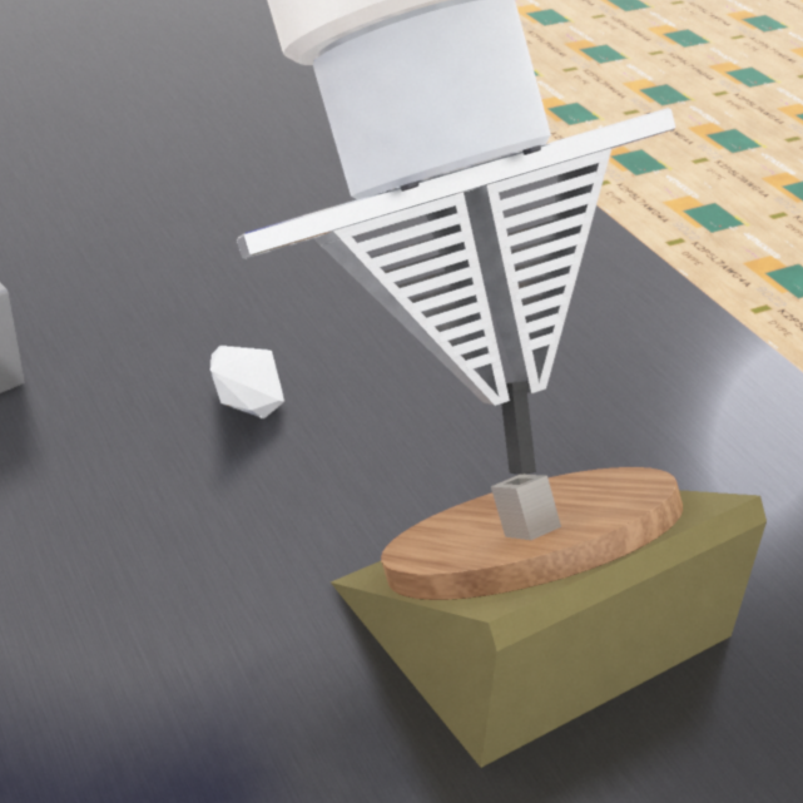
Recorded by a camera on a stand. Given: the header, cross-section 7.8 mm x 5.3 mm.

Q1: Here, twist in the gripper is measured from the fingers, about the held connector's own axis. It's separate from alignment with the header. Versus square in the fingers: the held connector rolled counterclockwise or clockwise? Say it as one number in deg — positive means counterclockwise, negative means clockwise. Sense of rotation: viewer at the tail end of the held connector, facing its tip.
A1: +14
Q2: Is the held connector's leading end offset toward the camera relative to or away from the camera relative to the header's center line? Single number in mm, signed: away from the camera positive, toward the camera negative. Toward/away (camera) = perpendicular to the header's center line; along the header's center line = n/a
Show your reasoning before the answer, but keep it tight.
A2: Tip at (522, 473), header at (518, 481)
Gap along the axis ≈ 2.6 mm
Pushed straight in, it lands at (525, 481)
Its miss has a component of 2.1 px toward the camera
Scale that way ≈ 0.76 px/mm
Offset = 2.1 / 0.76 = 2.8 mm
So: -2.8
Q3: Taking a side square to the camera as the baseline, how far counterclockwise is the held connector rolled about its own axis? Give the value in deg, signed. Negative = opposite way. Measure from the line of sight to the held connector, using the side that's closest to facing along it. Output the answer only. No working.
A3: +30
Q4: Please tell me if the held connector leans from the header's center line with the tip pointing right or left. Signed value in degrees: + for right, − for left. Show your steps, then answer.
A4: Tip at (522, 473)
20 mm back along its center line: (514, 401)
If it were straight, that would be at (503, 404)
The difference has a component of 11.4 px right
At about 3.63 px/mm, that's 11.4 / 3.63 = 3.1 mm
Its tail end leans asin(3.1 / 20) = 9° that way, so its tip points left
So: -9
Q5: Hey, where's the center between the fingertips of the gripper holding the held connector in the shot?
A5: (514, 395)
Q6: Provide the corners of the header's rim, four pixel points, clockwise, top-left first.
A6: (503, 483), (518, 477), (533, 478), (518, 484)
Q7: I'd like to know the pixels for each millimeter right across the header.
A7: 3.6
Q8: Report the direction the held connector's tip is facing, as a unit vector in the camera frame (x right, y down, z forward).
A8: [0.12, 0.99, 0.07]
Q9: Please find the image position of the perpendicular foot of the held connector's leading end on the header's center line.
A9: (516, 472)
